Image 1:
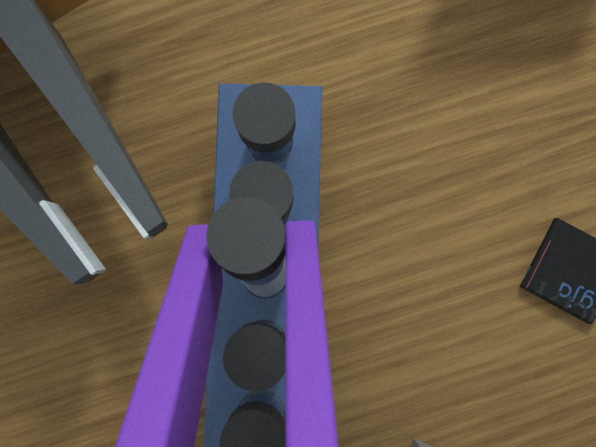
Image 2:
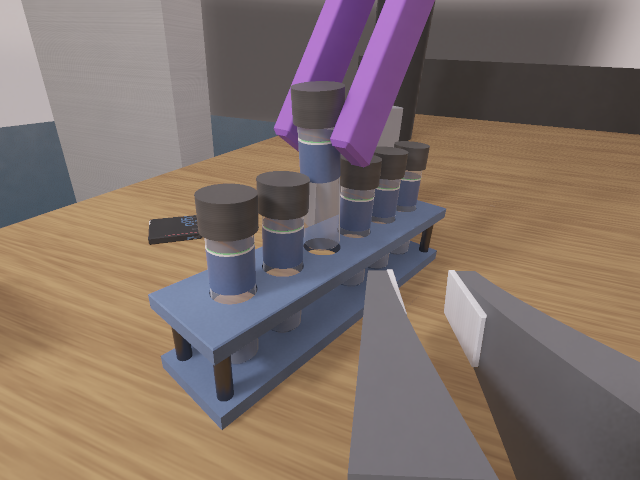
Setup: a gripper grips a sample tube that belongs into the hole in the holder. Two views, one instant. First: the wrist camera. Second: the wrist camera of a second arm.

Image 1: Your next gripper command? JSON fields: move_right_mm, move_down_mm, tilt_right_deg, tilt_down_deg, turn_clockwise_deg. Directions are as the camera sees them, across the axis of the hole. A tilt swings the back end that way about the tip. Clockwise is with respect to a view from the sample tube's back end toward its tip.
{"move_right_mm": 0.0, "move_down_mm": 0.1, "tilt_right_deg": 1, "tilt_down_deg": 8, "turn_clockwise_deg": 0}
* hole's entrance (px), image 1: (265, 275)
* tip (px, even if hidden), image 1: (265, 274)
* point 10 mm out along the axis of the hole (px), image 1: (263, 274)
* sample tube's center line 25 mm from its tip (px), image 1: (258, 260)
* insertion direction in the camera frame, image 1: [0.00, 0.10, 1.00]
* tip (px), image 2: (322, 241)
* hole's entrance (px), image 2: (322, 246)
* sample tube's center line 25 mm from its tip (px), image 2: (320, 182)
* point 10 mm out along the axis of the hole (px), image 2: (323, 222)
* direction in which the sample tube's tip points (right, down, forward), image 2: [0.03, 0.84, 0.55]
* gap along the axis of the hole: 2 mm
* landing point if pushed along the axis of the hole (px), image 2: (321, 246)
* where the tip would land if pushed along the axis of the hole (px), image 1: (265, 274)
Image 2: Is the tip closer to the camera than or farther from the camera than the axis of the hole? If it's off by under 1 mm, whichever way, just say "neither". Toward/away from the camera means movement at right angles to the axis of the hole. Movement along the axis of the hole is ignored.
neither
